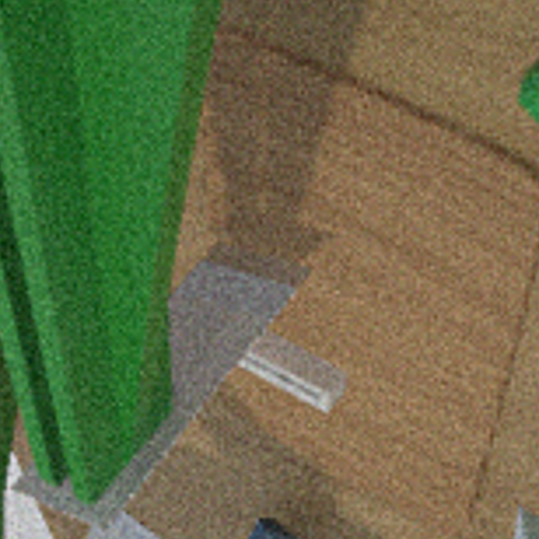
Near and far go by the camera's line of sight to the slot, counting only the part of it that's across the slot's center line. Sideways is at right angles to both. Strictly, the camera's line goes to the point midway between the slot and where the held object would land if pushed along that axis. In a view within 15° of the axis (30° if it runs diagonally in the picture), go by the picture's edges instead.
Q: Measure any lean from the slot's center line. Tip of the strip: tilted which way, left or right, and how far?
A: 2° to the left
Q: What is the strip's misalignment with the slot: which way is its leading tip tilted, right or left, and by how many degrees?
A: Left, 2 degrees
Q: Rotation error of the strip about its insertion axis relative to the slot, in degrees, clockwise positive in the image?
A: -14
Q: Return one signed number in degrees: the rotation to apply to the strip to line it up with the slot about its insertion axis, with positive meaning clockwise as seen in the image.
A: 14
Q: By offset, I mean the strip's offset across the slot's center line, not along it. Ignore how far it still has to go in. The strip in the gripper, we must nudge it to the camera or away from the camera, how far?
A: Away from the camera, 27 mm.
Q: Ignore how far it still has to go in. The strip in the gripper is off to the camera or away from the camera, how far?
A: To the camera, 27 mm.
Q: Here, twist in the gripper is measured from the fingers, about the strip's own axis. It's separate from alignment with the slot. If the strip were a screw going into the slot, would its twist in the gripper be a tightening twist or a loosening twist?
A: It would be a loosening twist of 14 degrees.
